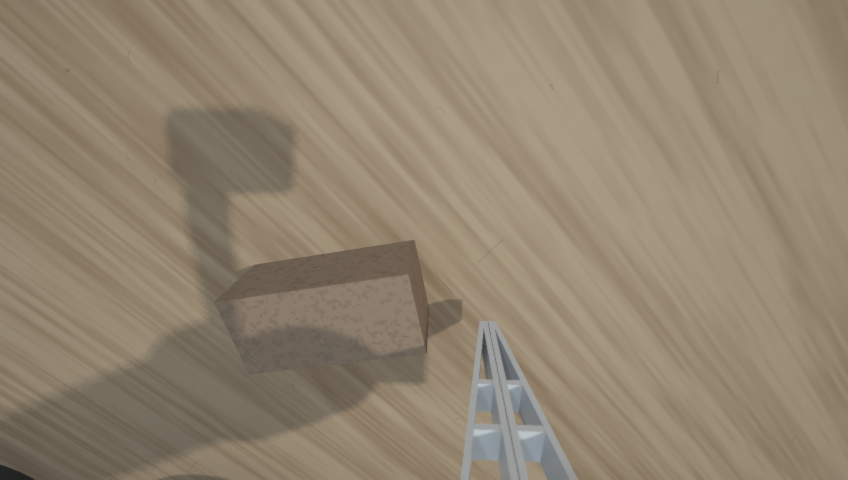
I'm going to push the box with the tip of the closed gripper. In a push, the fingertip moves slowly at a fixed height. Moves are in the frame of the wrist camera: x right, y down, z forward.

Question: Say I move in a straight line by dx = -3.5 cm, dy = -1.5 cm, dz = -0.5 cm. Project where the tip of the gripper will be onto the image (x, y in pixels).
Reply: [386, 292]

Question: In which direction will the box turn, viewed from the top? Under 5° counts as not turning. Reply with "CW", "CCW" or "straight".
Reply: CCW
